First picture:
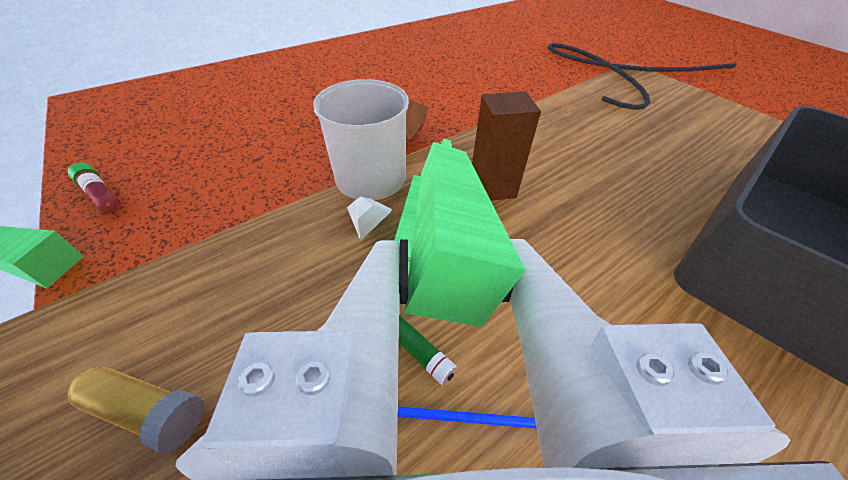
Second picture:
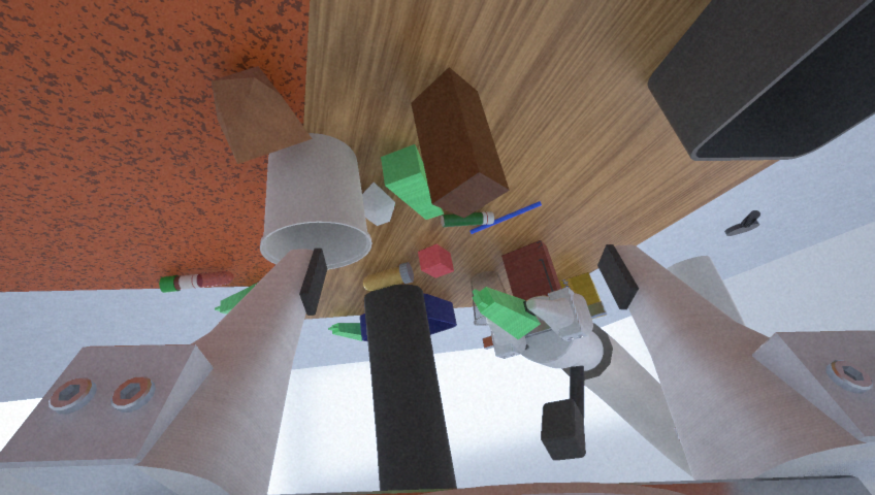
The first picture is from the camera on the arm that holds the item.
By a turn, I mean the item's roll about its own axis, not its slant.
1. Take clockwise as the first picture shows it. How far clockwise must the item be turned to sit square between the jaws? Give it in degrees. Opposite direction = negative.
-18

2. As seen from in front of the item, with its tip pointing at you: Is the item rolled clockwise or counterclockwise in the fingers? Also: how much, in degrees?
18° counterclockwise

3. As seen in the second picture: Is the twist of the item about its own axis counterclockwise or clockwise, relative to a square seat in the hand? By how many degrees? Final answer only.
18° counterclockwise

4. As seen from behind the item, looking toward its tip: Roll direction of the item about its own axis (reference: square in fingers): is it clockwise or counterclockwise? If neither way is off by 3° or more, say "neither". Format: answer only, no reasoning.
Clockwise
